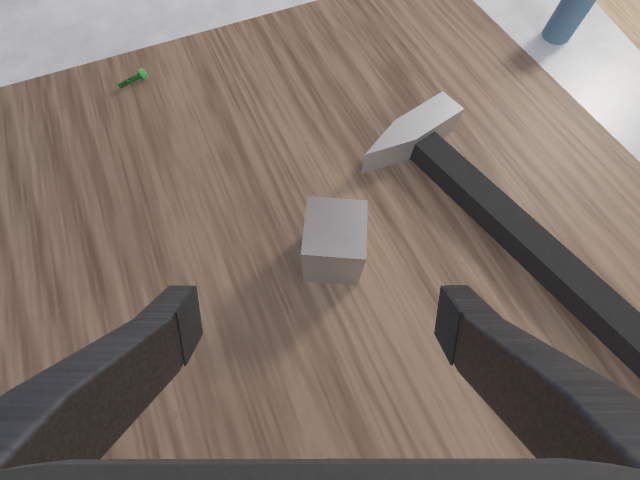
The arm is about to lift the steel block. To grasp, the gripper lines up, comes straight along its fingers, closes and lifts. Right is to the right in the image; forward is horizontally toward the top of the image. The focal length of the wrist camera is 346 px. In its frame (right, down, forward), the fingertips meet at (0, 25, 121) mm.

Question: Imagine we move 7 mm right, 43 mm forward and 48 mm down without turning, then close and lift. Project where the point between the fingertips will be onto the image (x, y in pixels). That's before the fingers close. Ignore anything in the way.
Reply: (331, 251)

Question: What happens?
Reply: It's held firmly, and lifts cleanly.
